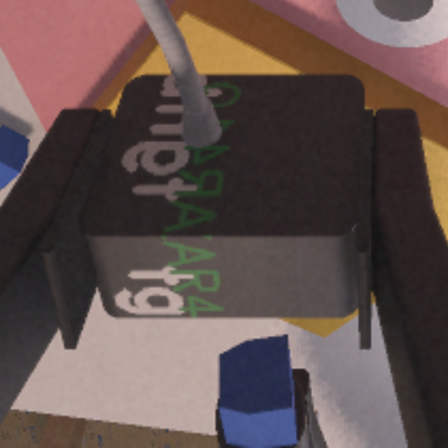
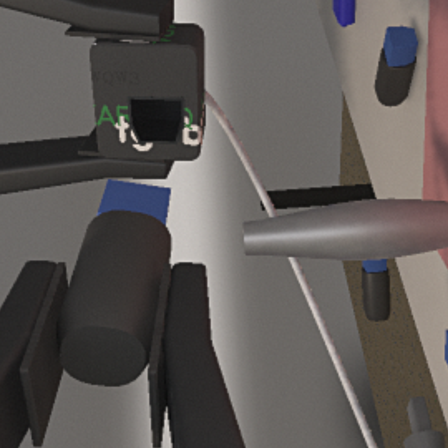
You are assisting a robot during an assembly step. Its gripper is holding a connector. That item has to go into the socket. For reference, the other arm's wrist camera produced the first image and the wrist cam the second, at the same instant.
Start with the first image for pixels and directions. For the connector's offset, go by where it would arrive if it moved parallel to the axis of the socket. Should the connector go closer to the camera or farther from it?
Closer

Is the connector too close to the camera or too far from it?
Too far

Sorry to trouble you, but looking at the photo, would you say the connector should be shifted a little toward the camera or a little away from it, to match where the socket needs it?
toward

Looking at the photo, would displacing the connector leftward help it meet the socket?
Yes

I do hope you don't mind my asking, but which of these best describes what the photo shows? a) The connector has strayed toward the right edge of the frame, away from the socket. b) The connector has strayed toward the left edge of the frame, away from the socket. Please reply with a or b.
a

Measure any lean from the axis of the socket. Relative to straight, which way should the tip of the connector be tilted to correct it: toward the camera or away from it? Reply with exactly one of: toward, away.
away

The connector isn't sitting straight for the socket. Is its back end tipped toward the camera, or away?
Away

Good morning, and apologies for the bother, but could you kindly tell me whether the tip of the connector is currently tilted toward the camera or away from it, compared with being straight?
Toward
